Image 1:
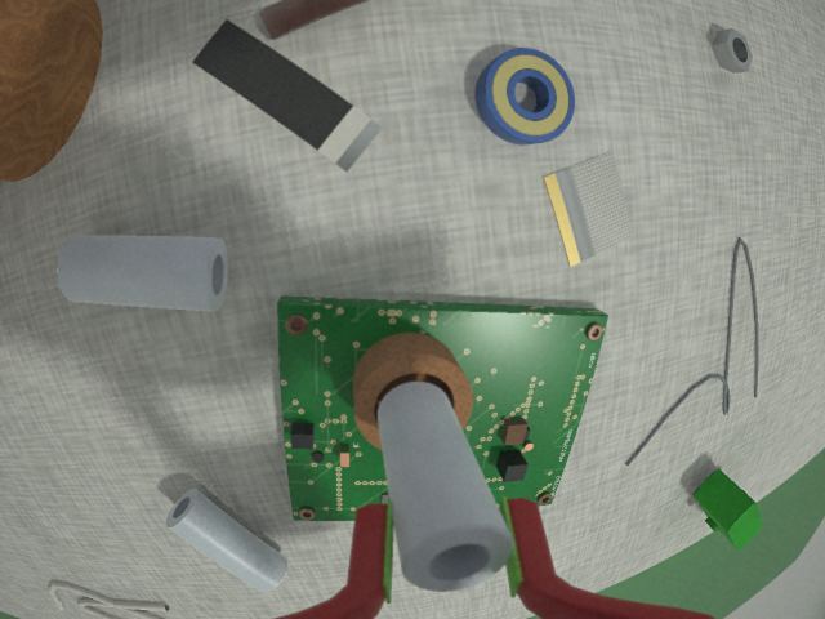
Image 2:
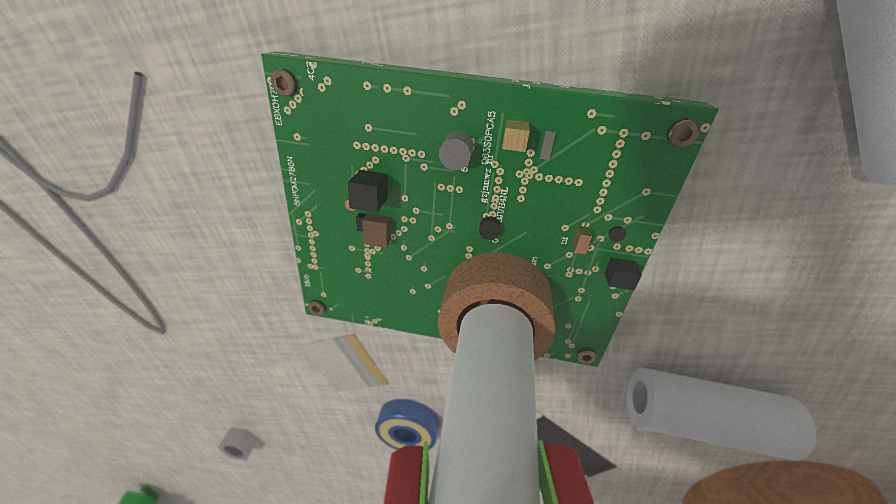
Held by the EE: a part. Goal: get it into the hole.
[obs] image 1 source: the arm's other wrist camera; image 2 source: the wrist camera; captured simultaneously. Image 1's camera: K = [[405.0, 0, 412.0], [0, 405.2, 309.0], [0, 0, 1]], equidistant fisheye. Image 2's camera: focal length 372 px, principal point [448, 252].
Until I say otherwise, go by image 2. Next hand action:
It's lined up and straight, so push it straight in.
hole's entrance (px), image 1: [414, 408]
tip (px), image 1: [414, 413]
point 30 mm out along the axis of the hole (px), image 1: [438, 485]
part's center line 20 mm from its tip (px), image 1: [428, 461]
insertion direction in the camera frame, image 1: [-0.15, -0.31, 0.94]
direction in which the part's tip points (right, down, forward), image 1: [-0.15, -0.31, 0.94]
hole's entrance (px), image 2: [494, 329]
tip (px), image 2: [496, 331]
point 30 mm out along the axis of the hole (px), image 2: [487, 431]
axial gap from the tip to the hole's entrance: 1.4 mm
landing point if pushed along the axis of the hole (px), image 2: [496, 327]
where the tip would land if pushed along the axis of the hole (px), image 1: [413, 411]
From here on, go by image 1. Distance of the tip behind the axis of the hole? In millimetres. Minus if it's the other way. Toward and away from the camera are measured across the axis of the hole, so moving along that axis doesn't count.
0.6
